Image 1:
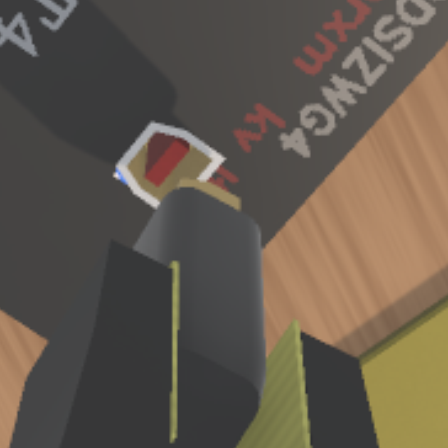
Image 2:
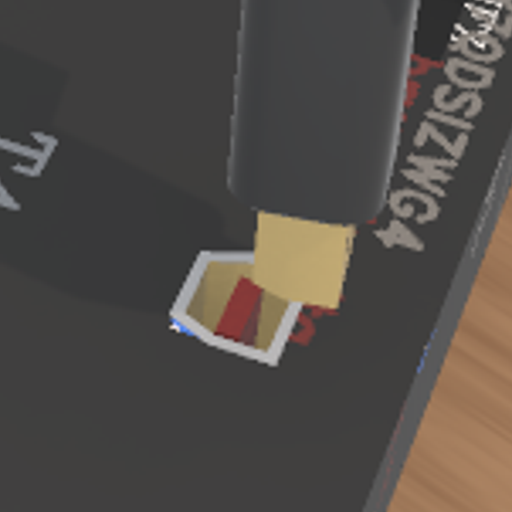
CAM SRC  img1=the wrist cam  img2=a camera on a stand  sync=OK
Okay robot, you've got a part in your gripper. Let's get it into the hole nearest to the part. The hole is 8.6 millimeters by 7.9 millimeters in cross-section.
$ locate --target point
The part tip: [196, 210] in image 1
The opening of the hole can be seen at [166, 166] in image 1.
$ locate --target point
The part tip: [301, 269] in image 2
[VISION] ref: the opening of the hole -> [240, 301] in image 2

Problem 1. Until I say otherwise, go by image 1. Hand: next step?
Swing the part's tail end 5.8 degrees away from the camera, pivoting on its tip. Turn it 8.1 degrees clockwise, as seen from its tail end. Shift the part 4.1 mm left and 2.4 mm towards the camera. Then push it straight in.
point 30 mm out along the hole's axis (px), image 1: [154, 284]
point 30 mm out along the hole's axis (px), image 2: [272, 64]
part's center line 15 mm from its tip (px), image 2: [316, 139]
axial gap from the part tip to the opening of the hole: 6.6 mm
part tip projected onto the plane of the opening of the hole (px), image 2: [293, 316]
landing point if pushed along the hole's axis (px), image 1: [198, 186]
